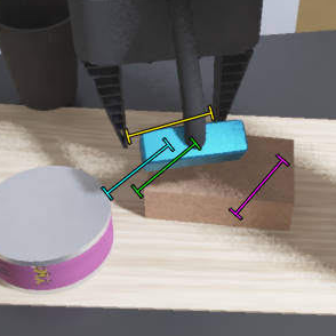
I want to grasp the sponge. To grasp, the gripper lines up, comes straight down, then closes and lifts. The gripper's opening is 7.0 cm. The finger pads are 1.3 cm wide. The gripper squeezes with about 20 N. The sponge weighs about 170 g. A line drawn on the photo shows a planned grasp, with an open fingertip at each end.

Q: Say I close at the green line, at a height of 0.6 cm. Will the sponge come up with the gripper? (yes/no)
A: no
